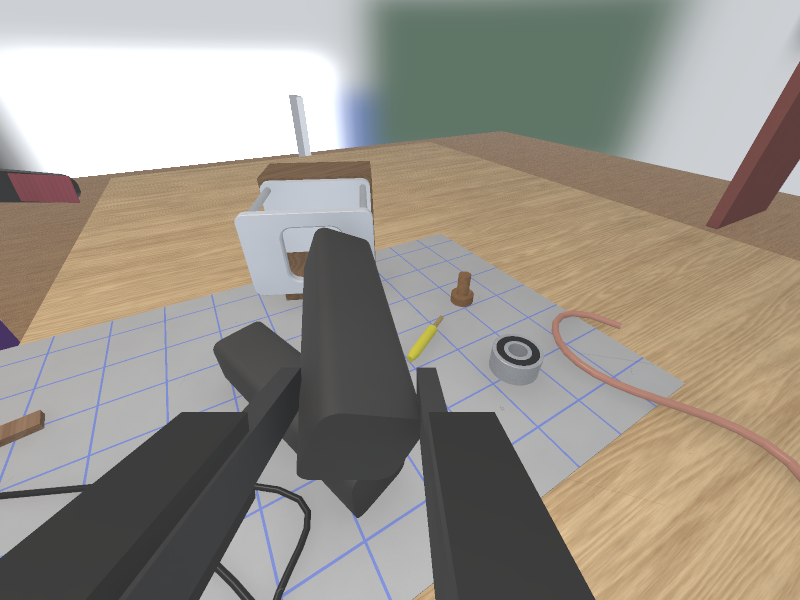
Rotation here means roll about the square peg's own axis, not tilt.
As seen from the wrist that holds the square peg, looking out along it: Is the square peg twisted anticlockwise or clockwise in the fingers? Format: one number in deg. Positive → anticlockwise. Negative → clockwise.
-24
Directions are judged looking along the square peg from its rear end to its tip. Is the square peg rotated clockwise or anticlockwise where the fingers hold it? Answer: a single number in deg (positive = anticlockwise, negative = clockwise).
-24
